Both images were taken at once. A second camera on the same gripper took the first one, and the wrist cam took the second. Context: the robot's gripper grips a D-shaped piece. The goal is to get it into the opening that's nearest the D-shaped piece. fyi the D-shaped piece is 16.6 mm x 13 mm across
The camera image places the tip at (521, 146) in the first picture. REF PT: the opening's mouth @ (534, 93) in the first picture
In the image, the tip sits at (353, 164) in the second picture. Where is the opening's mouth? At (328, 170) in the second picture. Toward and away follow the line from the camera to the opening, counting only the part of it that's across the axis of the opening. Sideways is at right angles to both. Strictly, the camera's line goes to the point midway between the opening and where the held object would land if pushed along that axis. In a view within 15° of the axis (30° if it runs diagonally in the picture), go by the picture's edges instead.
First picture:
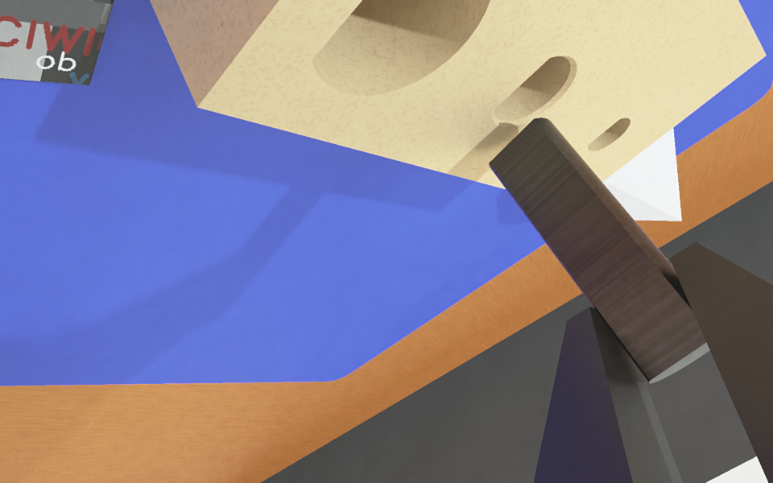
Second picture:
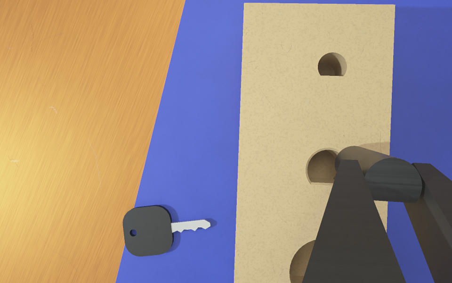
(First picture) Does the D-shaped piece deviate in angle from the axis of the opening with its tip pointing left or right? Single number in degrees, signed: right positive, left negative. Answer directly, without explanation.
-3
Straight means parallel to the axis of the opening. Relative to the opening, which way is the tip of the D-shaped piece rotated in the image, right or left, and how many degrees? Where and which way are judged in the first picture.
Left, 3 degrees
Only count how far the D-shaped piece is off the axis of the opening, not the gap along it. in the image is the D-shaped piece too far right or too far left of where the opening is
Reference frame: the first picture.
too far left
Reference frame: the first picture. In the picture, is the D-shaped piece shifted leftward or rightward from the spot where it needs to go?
It's shifted leftward.
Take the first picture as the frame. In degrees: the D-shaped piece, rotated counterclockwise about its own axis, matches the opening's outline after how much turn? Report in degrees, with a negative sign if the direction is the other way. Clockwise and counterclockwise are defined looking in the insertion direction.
1
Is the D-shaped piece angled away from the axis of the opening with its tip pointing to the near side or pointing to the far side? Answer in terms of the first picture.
Far side
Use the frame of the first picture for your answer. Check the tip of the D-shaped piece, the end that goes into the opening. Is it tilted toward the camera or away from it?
Away from it
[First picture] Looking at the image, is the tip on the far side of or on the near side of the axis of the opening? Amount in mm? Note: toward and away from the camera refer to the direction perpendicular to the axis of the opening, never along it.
Far side, 6 mm
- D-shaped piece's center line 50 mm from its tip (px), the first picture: (667, 331)
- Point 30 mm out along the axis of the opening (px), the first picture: (615, 202)
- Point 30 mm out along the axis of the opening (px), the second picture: (344, 176)
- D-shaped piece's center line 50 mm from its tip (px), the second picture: (386, 182)
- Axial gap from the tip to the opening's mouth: 6 mm
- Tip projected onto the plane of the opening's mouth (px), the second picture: (350, 163)
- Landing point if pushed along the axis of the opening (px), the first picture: (507, 127)
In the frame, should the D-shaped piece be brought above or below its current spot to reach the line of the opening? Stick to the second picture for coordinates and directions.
Below
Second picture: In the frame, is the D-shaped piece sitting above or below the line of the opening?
Above
